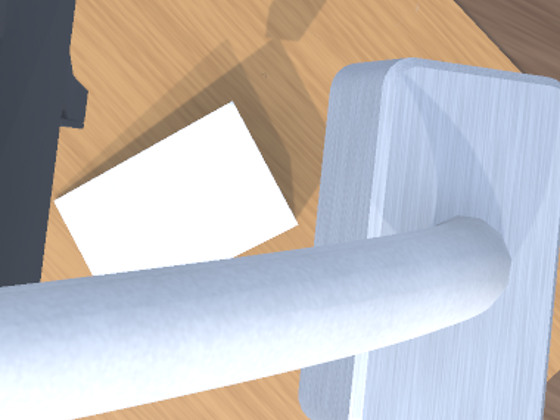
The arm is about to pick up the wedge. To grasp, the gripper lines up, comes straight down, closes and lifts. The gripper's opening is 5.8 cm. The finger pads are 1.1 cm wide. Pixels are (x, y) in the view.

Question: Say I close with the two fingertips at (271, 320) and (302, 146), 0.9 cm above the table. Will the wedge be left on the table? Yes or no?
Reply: Yes
